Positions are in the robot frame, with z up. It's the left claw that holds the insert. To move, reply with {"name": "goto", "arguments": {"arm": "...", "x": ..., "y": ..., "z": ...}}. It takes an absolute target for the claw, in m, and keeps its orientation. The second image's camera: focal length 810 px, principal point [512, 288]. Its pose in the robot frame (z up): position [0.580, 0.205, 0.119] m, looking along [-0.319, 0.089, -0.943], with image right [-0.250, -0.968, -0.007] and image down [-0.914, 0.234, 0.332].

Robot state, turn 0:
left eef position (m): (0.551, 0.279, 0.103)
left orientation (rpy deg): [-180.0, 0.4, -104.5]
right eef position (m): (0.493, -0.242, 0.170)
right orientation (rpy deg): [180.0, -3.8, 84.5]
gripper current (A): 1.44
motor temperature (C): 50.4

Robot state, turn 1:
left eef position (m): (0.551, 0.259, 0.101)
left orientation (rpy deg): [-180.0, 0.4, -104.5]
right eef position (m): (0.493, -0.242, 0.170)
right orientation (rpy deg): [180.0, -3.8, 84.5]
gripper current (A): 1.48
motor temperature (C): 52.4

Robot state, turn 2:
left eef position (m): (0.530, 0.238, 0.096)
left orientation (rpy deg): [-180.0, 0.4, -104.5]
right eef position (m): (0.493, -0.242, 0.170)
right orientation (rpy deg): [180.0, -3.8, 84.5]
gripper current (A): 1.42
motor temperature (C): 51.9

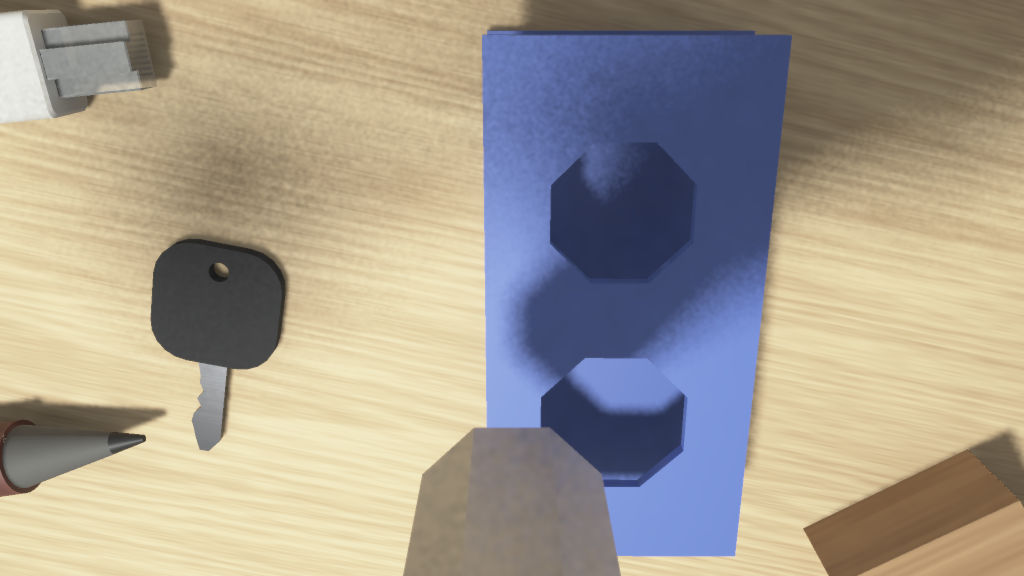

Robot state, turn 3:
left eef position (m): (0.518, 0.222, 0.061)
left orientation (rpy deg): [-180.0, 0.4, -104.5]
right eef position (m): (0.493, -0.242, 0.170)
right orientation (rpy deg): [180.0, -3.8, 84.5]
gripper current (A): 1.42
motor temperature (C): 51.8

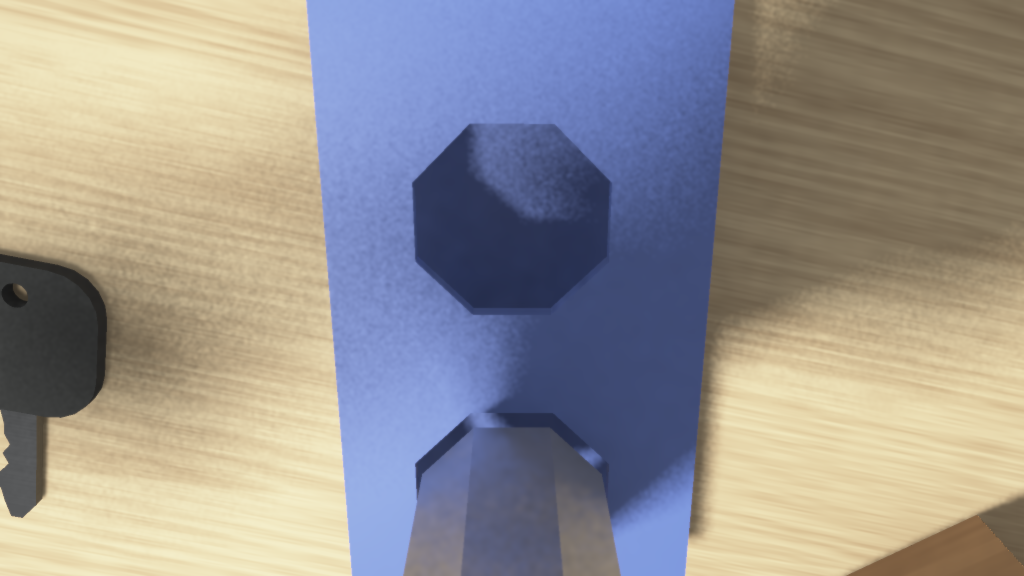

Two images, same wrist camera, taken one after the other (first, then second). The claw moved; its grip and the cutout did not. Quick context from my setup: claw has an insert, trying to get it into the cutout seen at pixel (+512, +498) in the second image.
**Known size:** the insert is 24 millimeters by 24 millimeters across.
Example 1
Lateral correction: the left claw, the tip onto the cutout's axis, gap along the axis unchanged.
{"name": "goto", "arguments": {"arm": "left", "x": 0.518, "y": 0.222, "z": 0.061}}
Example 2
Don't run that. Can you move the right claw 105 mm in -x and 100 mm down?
{"name": "goto", "arguments": {"arm": "right", "x": 0.388, "y": -0.242, "z": 0.070}}
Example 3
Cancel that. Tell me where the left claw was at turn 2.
(0.530, 0.238, 0.096)
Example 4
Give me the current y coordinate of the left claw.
0.222 m
